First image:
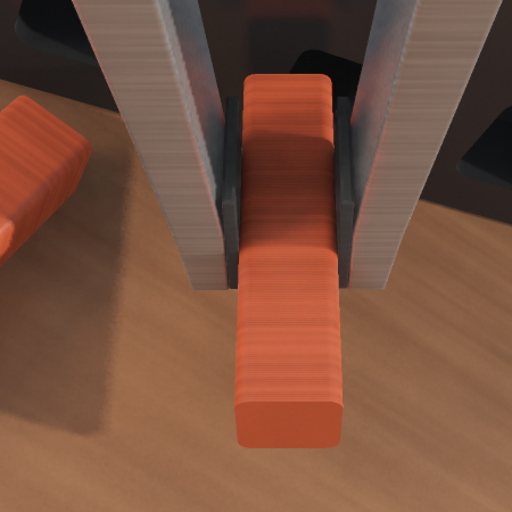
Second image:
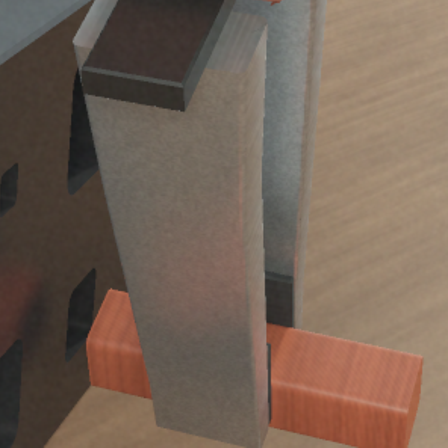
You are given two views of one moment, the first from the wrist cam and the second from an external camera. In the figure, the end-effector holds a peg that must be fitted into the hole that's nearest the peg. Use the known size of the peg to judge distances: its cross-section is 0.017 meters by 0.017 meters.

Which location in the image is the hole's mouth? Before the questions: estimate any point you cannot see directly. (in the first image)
(327, 89)

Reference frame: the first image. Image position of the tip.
(287, 104)

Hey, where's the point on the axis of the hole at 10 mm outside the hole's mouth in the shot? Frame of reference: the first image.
(328, 125)

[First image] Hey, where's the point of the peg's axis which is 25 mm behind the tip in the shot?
(288, 203)

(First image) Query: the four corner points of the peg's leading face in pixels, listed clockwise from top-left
(243, 74), (331, 73), (329, 133), (246, 133)

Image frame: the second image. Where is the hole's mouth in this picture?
(80, 314)

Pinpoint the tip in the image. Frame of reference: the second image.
(101, 337)

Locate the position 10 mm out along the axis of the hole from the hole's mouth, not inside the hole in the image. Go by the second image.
(121, 323)

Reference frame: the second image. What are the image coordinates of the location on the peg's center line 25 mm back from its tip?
(207, 361)

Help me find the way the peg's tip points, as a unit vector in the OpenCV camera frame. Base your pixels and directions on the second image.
[-0.94, -0.17, 0.29]

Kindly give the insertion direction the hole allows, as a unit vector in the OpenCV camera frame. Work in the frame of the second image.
[-0.94, -0.17, 0.29]

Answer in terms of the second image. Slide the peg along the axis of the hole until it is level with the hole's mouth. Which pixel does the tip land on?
(67, 329)

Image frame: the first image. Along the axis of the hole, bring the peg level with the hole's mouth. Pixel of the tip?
(287, 75)

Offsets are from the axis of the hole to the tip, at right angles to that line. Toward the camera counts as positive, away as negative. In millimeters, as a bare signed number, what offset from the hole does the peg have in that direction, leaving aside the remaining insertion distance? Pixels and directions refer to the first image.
4

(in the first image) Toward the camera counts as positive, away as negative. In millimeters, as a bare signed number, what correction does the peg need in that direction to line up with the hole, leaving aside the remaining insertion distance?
-4

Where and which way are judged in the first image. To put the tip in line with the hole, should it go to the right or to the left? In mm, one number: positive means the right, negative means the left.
+8

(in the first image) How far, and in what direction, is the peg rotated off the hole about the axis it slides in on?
24 degrees counterclockwise
